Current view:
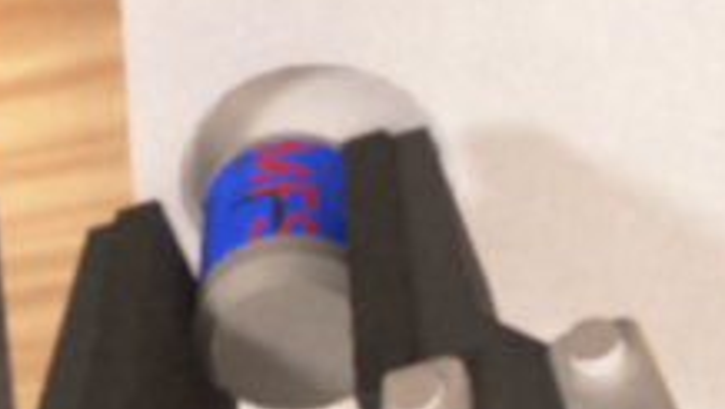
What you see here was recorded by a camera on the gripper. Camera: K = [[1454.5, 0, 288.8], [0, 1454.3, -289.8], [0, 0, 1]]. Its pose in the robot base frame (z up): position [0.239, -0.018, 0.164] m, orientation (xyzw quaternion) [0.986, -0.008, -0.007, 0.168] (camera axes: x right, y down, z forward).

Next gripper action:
It's lined up and straight, so slide it straight in.

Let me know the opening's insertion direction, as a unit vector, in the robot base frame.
[0.00, 0.00, -1.00]

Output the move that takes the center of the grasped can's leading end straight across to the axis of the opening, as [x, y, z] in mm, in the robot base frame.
[3.0, -0.4, 0.0]

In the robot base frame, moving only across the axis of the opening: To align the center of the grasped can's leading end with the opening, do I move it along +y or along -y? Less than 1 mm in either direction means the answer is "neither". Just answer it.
neither
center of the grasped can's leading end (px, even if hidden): [292, 195]
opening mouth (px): [317, 182]
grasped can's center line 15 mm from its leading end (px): [292, 283]
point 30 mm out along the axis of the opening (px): [319, 372]
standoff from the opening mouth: 2.8 mm
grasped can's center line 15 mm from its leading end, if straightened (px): [290, 284]
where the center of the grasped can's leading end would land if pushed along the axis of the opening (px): [292, 180]
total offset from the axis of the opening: 3.1 mm
